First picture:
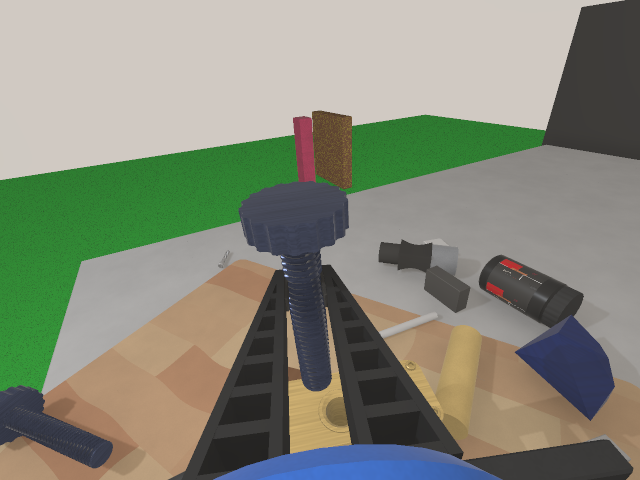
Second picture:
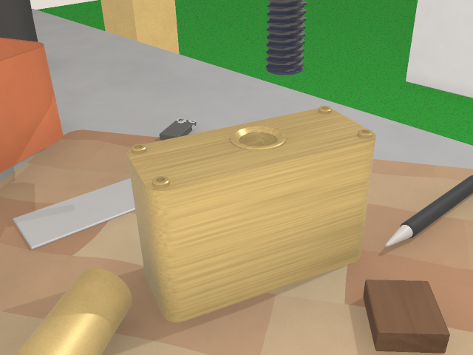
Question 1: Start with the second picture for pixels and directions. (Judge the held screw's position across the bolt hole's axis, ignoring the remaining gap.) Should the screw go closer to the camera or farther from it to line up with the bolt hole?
Closer

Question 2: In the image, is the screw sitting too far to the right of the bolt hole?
Yes

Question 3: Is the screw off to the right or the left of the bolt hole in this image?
The right
